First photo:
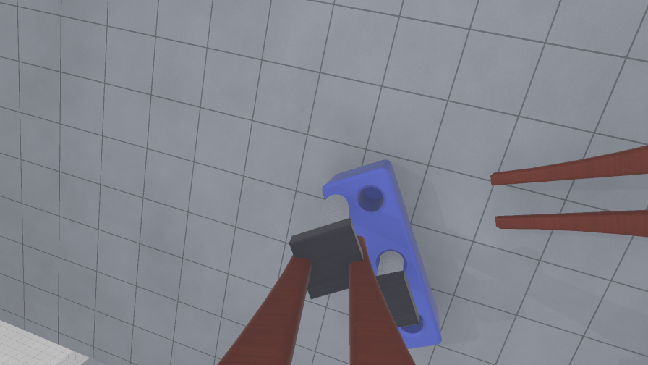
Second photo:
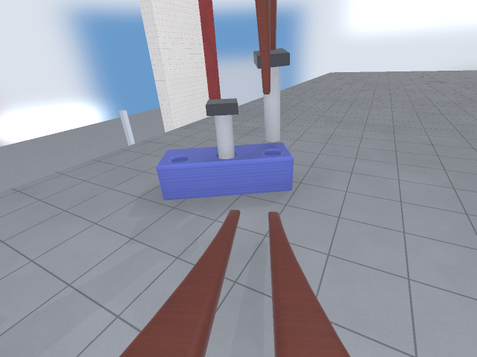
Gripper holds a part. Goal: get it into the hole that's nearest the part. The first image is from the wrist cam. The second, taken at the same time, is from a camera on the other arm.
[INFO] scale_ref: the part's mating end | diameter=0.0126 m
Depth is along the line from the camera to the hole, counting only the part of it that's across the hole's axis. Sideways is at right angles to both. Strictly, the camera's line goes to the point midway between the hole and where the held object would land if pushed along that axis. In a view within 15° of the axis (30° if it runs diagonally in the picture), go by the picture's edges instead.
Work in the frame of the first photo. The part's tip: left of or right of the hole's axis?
Left
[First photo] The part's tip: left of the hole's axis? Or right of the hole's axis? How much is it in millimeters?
14.1 mm left
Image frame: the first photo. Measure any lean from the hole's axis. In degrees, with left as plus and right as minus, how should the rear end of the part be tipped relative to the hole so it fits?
+9°
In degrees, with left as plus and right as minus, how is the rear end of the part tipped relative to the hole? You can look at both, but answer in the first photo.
-9°
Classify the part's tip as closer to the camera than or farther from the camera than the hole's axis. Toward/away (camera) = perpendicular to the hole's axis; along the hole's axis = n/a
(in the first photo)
Farther
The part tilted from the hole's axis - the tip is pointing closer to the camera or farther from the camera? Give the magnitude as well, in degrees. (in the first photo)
5° farther
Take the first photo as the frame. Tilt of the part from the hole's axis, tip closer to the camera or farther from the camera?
Farther
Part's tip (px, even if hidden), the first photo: [336, 205]
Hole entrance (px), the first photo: [370, 200]
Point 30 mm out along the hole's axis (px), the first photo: [362, 218]
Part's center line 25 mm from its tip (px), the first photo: [334, 220]
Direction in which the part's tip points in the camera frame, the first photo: [0.06, -0.22, 0.97]
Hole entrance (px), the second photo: [272, 152]
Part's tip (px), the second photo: [272, 140]
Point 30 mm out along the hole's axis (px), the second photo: [272, 113]
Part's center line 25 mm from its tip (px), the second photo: [272, 112]
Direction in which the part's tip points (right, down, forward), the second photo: [0.08, 0.81, 0.58]
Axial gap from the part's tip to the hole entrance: 3.5 mm
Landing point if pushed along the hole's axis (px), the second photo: [272, 144]
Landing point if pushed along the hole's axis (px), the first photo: [337, 203]
